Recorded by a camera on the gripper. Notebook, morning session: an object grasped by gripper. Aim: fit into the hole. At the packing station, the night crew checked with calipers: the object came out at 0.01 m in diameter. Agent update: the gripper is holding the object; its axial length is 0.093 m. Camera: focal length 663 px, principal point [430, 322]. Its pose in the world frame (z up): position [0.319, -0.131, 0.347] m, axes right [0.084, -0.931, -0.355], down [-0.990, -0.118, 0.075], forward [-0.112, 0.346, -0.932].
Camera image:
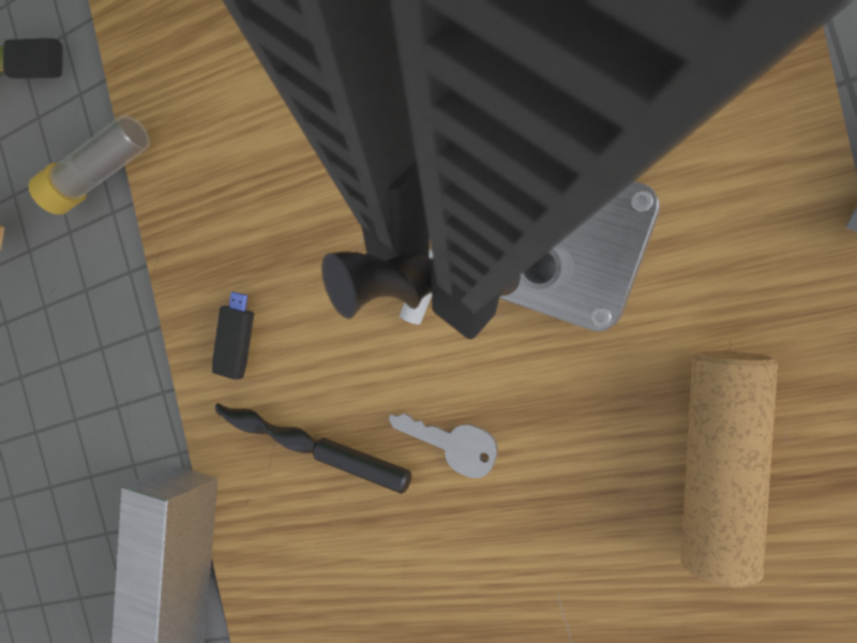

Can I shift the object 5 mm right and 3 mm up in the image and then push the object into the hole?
Yes. It's already straight, so go ahead.
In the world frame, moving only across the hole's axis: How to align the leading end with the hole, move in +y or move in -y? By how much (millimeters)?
-y, 5 mm
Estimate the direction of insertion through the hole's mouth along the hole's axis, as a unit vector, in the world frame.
[0.00, 0.00, -1.00]
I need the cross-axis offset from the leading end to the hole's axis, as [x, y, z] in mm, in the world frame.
[3.4, -4.5, 0.0]
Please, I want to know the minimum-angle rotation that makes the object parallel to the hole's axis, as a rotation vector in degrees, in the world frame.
[0, 0, 0]
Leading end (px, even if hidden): [503, 277]
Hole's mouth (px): [539, 266]
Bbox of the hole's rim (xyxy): [522, 249, 556, 283]
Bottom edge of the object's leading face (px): [503, 292]
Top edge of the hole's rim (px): [539, 249]
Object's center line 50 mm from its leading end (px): [441, 280]
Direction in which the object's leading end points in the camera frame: [0.36, -0.08, 0.93]
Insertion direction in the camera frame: [0.36, -0.08, 0.93]
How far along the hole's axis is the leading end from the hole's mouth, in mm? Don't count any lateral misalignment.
Hard to tell from nearly end-on: probably 8 to 30 mm. A look from the side would help.
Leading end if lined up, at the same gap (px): [520, 266]
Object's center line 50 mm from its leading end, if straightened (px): [441, 280]
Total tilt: 0°
